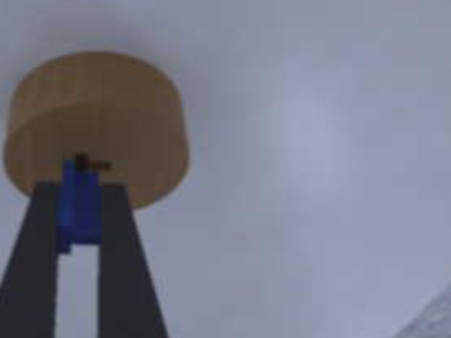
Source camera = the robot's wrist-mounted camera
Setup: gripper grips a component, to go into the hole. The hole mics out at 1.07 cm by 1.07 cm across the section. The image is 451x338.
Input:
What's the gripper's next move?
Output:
Tilt the component's rear end 19.2° to the far side, pivoting on its leading end. Roll it 2.7° counterclockwise, as seen from its rear end. Shift the component 3.4 mm right and 2.0 mm to the near side. Then slide it straight in.
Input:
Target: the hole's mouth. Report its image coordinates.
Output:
(92, 166)
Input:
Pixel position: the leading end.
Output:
(80, 175)
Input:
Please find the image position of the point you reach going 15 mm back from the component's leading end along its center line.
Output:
(79, 206)
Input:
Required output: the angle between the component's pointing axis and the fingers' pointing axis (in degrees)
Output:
19.2
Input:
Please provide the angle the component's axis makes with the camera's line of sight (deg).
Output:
34.2
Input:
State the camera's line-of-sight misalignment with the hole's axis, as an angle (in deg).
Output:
52.4
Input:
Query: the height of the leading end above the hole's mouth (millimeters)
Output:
1.8
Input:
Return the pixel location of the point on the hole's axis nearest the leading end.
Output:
(92, 171)
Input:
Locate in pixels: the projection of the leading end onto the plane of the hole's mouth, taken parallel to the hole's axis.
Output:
(80, 170)
